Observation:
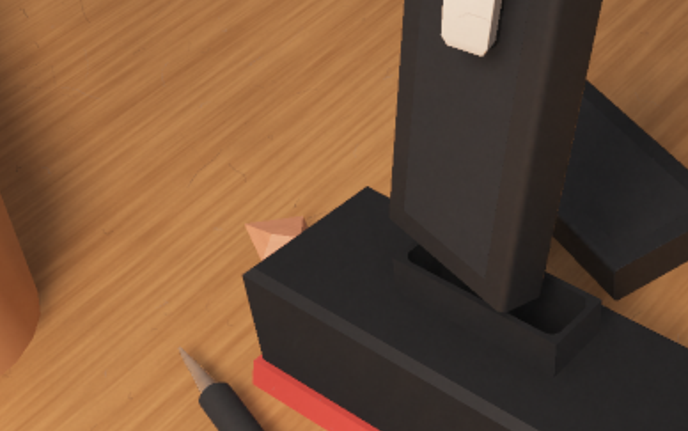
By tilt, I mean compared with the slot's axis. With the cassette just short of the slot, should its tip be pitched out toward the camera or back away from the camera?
Back away from the camera
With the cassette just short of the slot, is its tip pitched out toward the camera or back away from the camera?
Out toward the camera
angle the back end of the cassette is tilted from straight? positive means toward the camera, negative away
-3°
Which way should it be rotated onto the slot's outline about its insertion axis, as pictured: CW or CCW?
CCW
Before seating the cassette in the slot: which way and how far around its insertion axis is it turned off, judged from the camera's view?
clockwise 12°
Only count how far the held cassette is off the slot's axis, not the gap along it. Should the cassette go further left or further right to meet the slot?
right
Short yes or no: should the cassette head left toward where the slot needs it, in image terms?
No
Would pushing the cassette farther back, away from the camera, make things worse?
Yes
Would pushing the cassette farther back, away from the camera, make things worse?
Yes
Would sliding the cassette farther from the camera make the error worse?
Yes
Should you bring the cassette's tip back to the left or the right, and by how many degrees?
The right, 8°
